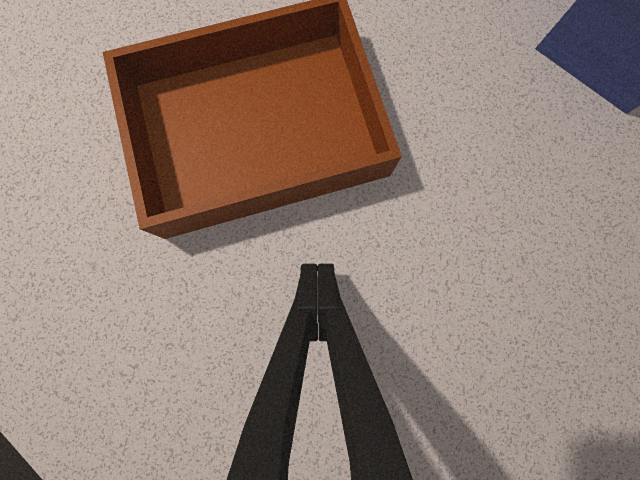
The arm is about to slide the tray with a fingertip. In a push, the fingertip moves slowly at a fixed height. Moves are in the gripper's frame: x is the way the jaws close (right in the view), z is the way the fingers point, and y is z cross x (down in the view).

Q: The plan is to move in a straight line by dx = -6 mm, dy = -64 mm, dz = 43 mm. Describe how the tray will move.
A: It slides, and turns counterclockwise by about 25° (seen from above).

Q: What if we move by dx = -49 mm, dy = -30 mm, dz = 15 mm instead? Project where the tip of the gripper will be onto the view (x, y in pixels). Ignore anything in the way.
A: (207, 204)
